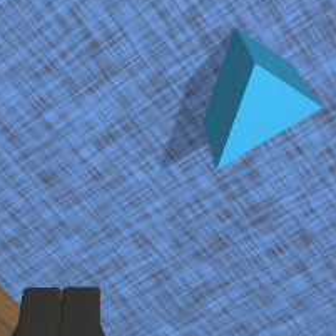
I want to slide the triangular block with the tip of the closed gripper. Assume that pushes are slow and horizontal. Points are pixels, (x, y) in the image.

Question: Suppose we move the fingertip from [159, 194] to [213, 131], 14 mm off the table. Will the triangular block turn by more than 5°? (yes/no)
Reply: no
